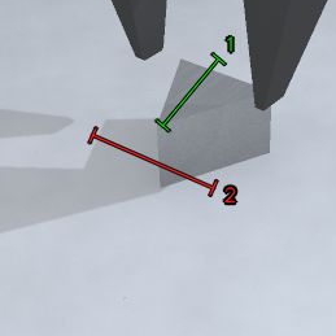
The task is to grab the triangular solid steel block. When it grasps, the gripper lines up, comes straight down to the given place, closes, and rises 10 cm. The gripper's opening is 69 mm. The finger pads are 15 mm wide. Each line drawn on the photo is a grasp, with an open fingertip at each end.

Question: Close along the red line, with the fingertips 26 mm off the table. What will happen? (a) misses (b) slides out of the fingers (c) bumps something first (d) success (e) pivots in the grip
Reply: a
